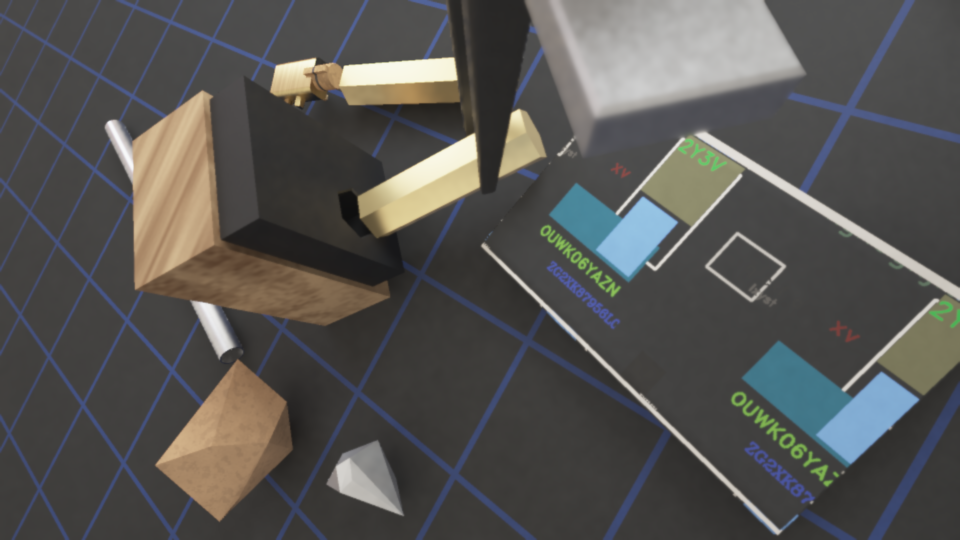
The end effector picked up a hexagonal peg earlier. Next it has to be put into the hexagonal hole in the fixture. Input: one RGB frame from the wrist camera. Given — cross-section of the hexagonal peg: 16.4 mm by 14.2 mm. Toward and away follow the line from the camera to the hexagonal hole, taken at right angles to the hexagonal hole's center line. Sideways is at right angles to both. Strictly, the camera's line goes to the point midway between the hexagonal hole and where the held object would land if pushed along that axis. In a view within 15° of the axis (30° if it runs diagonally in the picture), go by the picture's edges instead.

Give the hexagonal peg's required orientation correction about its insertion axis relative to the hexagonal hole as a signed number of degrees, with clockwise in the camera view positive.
-5°
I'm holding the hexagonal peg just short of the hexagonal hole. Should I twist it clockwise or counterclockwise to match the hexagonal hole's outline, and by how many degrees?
Counterclockwise, 5 degrees.
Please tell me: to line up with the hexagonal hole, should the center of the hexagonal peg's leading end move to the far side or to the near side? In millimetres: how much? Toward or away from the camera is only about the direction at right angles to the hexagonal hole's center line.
Near side, 8 mm
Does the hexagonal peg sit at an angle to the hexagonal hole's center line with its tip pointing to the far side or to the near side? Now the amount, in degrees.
0°
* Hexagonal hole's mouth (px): [357, 213]
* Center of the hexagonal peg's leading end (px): [373, 216]
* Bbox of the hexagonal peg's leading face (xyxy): [358, 195, 388, 237]
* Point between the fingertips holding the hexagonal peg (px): [480, 164]
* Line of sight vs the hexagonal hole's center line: 60°
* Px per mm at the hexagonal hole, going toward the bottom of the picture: 3.3
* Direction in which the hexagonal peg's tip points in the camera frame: [-0.85, 0.37, 0.36]
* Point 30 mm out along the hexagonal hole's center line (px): [438, 170]
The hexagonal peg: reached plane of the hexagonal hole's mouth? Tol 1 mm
Yes
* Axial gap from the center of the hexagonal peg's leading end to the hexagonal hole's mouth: 0 mm
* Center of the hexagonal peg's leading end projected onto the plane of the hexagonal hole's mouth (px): [373, 216]
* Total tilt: 0°
